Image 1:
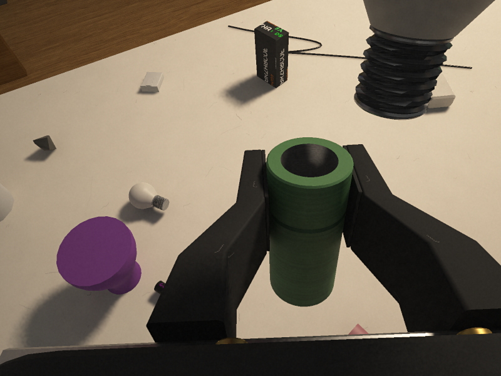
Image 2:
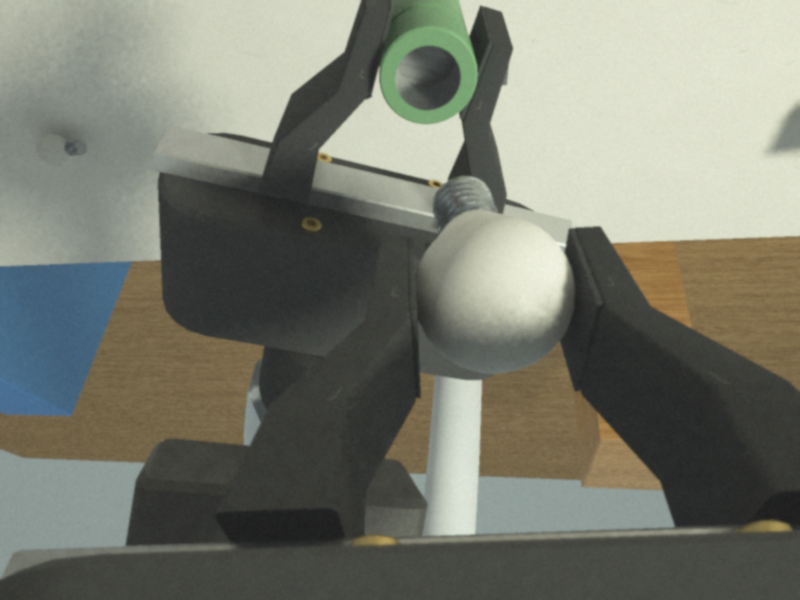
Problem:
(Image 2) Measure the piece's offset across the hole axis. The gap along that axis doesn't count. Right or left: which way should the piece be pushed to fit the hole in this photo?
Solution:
It should be pushed to the left.

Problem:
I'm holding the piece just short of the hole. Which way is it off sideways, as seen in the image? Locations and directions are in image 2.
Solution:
Right.

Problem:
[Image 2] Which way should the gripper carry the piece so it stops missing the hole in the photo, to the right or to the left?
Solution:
It should carry it to the left.

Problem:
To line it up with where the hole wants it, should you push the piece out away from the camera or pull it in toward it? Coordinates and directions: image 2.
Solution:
Pull in

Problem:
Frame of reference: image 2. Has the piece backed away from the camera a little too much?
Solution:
Yes

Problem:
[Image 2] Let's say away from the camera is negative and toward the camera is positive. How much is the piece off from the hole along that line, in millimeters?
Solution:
-17 mm

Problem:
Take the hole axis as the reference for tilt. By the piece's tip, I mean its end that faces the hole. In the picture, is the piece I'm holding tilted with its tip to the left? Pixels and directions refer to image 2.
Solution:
Yes

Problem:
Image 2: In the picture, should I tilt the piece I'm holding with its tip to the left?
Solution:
No
